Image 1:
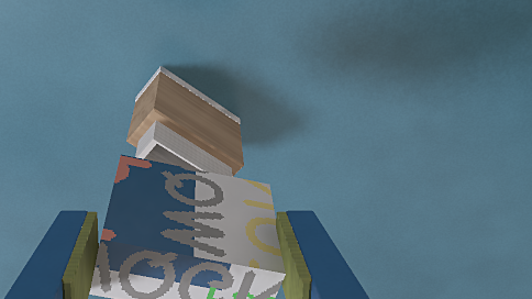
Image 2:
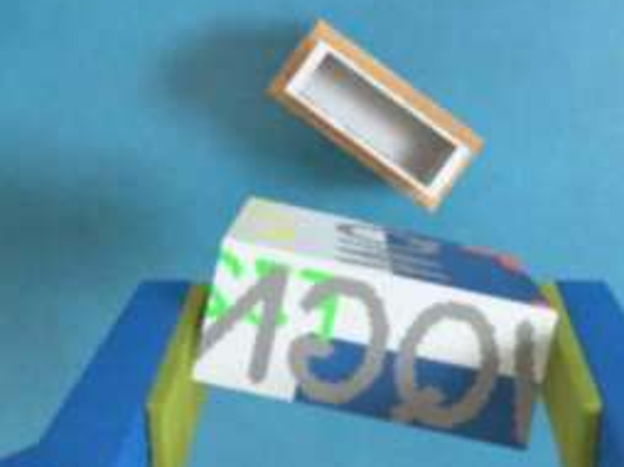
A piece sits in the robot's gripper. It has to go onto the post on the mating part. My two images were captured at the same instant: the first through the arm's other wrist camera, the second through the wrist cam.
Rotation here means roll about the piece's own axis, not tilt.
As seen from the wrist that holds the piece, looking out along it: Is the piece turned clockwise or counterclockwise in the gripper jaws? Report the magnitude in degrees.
clockwise, 13°

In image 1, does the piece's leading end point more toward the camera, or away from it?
away

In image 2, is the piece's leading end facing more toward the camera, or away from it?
away
